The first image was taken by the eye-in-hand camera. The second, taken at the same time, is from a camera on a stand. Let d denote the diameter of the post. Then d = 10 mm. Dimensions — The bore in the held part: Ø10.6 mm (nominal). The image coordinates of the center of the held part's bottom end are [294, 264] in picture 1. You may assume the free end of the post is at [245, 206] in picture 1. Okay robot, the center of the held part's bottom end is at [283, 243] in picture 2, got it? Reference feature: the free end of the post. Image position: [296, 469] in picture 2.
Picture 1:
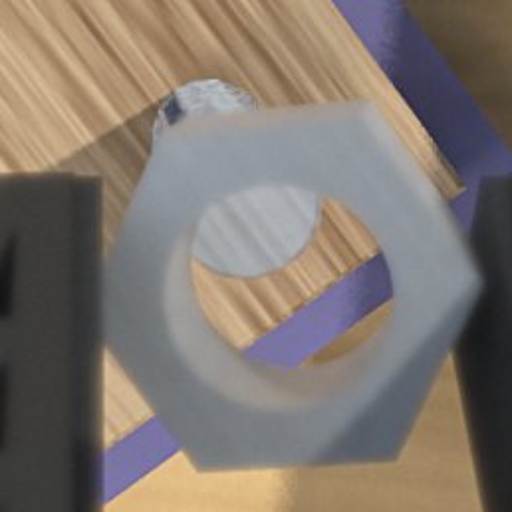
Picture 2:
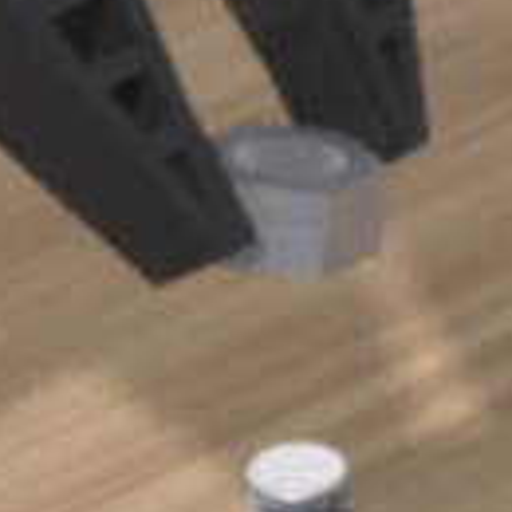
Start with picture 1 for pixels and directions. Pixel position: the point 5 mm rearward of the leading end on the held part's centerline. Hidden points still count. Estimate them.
[284, 284]
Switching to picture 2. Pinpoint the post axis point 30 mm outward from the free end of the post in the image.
[274, 195]
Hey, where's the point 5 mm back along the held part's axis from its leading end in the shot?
[286, 193]
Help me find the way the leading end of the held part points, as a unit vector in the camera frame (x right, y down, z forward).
[-0.09, 0.93, 0.35]
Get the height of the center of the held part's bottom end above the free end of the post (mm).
25.4 mm
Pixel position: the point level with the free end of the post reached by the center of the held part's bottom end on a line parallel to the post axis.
[301, 474]
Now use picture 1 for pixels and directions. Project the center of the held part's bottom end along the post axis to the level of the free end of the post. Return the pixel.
[251, 191]
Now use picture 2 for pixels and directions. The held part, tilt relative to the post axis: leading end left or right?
Left
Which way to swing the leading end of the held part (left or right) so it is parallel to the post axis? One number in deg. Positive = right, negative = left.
+8
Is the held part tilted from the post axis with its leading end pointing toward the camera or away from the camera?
Toward
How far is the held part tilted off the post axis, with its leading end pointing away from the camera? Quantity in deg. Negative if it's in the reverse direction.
-8
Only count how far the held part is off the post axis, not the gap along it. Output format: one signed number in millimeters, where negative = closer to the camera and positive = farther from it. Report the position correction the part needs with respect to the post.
1.0
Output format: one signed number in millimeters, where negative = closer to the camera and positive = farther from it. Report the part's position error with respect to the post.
-1.0
